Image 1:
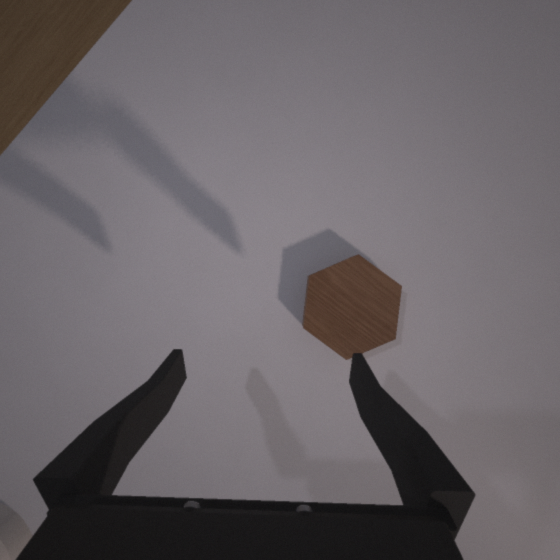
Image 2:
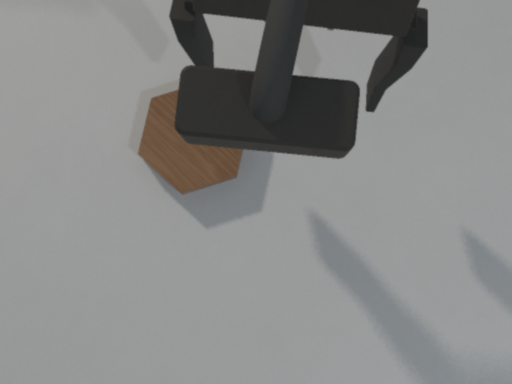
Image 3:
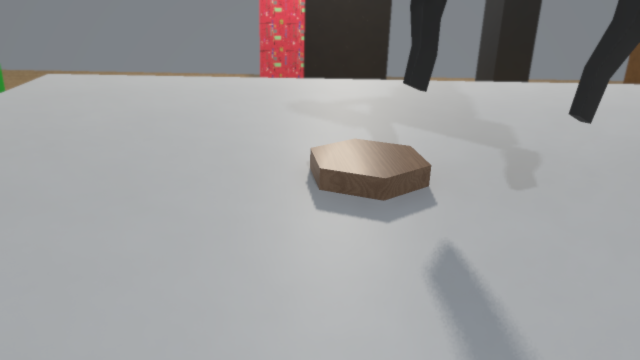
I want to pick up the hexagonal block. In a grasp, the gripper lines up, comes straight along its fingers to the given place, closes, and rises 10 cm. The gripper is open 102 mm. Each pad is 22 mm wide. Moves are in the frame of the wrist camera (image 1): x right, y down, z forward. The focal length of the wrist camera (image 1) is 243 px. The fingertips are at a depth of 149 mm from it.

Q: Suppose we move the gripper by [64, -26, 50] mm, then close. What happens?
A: It's held firmly, and lifts cleanly.
